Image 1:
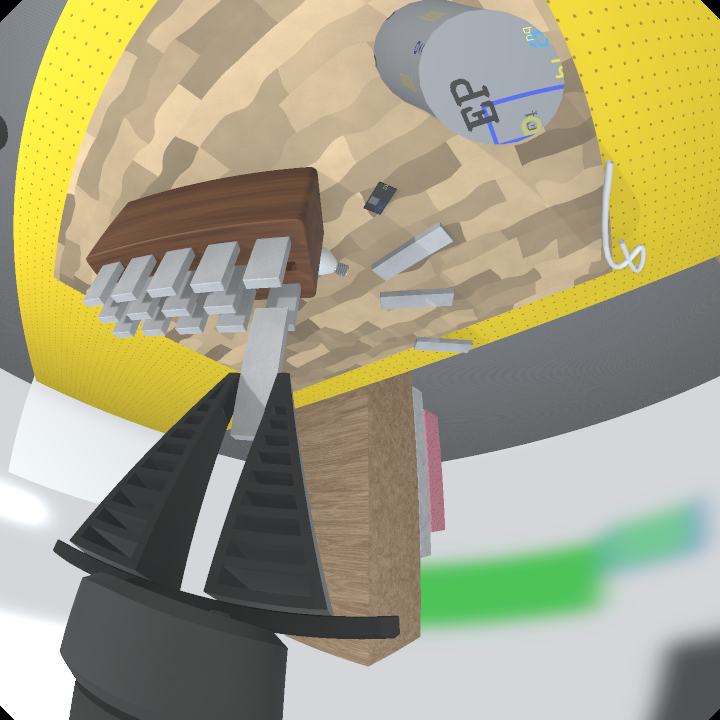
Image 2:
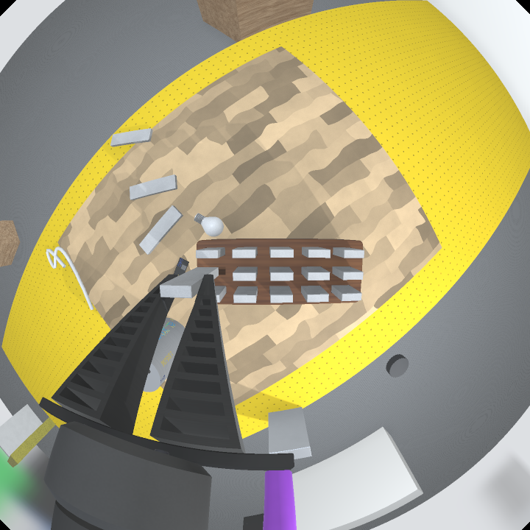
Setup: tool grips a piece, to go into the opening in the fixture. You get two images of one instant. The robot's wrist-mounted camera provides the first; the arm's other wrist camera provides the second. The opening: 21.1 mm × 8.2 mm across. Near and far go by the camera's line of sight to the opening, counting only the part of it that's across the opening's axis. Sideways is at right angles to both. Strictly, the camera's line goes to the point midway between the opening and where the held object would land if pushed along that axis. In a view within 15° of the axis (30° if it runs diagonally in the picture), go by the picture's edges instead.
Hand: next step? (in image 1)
Move the piece 1.7 mm left and 4.4 mm toward the camera. Then push it straight in.
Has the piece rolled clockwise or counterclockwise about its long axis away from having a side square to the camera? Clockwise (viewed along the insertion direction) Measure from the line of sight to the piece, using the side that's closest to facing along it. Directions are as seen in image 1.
counterclockwise
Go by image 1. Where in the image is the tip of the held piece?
(272, 310)
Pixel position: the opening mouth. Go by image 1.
(280, 266)
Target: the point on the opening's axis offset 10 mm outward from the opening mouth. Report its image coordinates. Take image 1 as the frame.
(277, 277)
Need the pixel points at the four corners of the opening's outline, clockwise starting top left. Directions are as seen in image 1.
(263, 263), (294, 261), (297, 270), (266, 272)
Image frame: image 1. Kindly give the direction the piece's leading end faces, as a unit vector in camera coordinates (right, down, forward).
[0.00, -0.87, 0.49]
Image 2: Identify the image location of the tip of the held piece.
(207, 271)
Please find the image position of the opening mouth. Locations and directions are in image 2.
(215, 270)
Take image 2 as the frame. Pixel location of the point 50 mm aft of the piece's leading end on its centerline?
(189, 282)
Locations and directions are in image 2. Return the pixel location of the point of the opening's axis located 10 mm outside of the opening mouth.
(213, 272)
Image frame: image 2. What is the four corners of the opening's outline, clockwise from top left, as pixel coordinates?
(205, 267), (225, 266), (225, 274), (206, 274)
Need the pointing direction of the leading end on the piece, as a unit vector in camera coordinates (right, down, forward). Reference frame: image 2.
[0.00, -0.14, 0.99]
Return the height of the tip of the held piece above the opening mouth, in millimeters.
32.9 mm
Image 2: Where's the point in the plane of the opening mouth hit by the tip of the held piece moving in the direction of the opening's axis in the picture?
(215, 266)
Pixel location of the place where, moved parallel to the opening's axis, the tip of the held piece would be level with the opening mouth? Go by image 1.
(281, 272)
